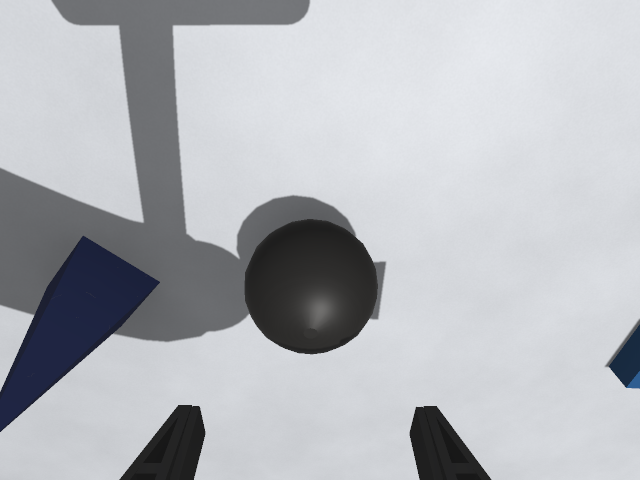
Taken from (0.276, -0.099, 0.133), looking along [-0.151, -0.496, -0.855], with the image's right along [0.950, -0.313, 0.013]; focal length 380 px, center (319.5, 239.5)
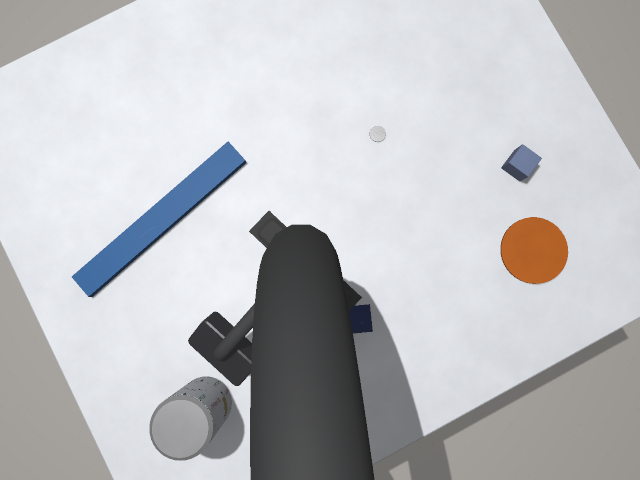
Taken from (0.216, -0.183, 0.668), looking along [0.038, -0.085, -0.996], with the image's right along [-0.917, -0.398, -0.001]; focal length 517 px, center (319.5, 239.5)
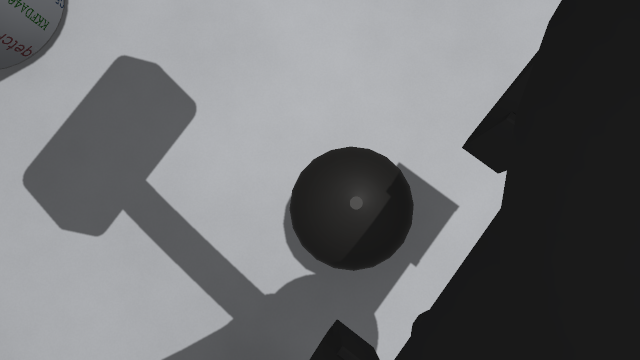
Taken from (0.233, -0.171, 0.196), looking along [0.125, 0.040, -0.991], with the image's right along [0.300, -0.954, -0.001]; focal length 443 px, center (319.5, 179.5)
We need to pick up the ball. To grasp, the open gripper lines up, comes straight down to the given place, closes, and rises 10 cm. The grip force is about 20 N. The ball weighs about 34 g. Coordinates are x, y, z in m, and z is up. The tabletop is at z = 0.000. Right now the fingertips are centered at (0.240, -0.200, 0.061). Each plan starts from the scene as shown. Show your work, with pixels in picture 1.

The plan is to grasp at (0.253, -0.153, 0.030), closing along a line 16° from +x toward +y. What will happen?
Open fingertips: (223, 278) and (390, 176)
Their height above the table: 0.030 m
Way in: clear.
The fingers overlap it by 0.010 m from their tips.
They only catch its edge, so the first finger pushes it aside.
Answer: A finger catches its edge, and pushes it aside.

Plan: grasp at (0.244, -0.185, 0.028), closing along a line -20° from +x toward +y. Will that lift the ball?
Open fingertips: (216, 306) and (393, 308)
Their height above the table: 0.028 m
Way in: clear.
The fingers overlap it by 0.020 m from their tips.
Width at the pads: 0.046 m
Once gripped, the pads press on it about 10° from head-on.
Weight: about 34 g
Center of mass: (311, 285), 0.007 m horizontally from the middle of where it's gripped
The pads can hold that.
Answer: Yes.

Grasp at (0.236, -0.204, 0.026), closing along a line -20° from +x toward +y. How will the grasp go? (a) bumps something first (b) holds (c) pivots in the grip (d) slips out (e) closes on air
Open fingertips: (222, 342) and (385, 344)
Their height above the table: 0.026 m
Way in: clear.
The fingers overlap it by 0.010 m from their tips.
They meet a corner or a slope.
That's too steep for friction to hold.
Answer: d

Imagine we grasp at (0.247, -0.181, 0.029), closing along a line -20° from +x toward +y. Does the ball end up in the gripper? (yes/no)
Open fingertips: (218, 298) and (400, 300)
Their height above the table: 0.029 m
Way in: clear.
The fingers overlap it by 0.019 m from their tips.
Width at the pads: 0.045 m
Once gripped, the pads press on it about 10° from head-on.
Weight: about 34 g
Center of mass: (311, 285), 0.002 m horizontally from the middle of where it's gripped
The pads can hold that.
Answer: yes
